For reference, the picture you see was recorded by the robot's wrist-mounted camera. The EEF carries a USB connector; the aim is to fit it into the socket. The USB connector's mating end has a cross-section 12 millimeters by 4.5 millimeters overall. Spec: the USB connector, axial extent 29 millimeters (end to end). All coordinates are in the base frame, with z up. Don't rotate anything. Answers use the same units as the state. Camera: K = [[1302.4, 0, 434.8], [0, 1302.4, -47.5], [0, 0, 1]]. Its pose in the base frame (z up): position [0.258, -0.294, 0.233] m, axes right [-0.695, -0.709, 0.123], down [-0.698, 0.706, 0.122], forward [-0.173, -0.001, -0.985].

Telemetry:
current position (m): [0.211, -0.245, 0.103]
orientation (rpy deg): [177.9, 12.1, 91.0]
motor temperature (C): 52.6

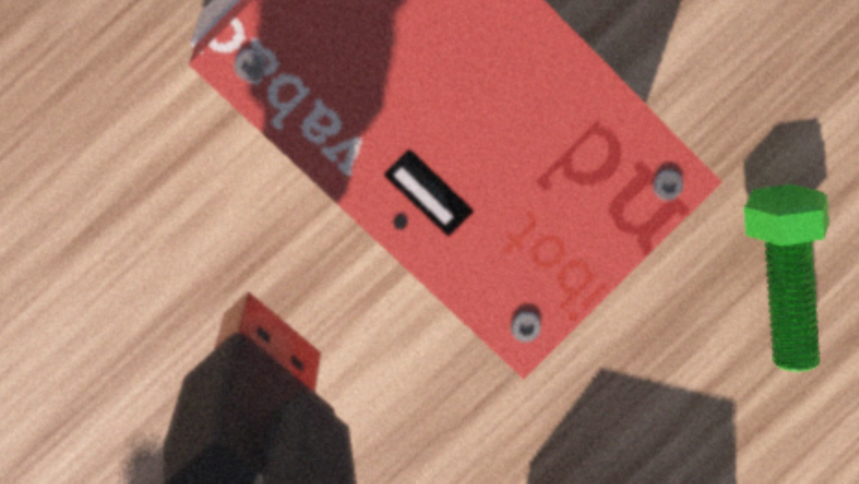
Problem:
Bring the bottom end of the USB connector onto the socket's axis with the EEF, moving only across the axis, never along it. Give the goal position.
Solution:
[0.205, -0.268, 0.103]
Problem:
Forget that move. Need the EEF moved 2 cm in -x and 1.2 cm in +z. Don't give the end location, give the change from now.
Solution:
[-0.020, 0.000, 0.012]
